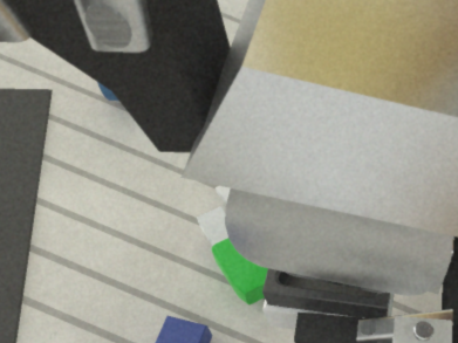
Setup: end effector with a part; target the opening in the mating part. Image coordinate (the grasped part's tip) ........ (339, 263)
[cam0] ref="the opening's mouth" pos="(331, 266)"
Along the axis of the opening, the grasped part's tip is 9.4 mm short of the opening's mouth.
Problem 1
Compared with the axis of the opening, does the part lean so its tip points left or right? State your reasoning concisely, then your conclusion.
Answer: Tip at (339, 263)
50 mm back along its center line: (361, 113)
If it were straight, that would be at (329, 108)
The difference has a component of 32.0 px right
At about 5.84 px/mm, that's 32.0 / 5.84 = 5.5 mm
Its rear end leans asin(5.5 / 50) = 6° that way, so its tip points left
Final answer: left
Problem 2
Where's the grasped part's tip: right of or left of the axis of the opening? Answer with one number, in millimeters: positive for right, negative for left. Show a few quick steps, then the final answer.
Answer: Tip at (339, 263), opening at (331, 266)
Gap along the axis ≈ 9.4 mm
Pushed straight in, it lands at (340, 280)
Its miss has a component of 8.5 px right
Scale that way ≈ 3.35 px/mm
Offset = 8.5 / 3.35 = 2.5 mm
Final answer: 2.5
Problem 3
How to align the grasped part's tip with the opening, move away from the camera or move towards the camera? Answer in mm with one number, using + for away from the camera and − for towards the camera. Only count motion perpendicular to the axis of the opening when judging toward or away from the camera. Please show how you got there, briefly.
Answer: Tip at (339, 263), opening at (331, 266)
Gap along the axis ≈ 9.4 mm
Pushed straight in, it lands at (340, 280)
Its miss has a component of 14.7 px towards the camera
Scale that way ≈ 2.94 px/mm
Offset = 14.7 / 2.94 = 5.0 mm
Final answer: 5.0
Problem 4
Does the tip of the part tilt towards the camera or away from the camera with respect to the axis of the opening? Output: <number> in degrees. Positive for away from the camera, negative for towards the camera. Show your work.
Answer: Tip at (339, 263)
50 mm back along its center line: (361, 113)
If it were straight, that would be at (329, 108)
The difference has a component of 4.6 px towards the camera
At about 4.4 px/mm, that's 4.6 / 4.4 = 1.0 mm
Its rear end leans asin(1.0 / 50) = 1° that way, so its tip points away from the camera
Final answer: 1
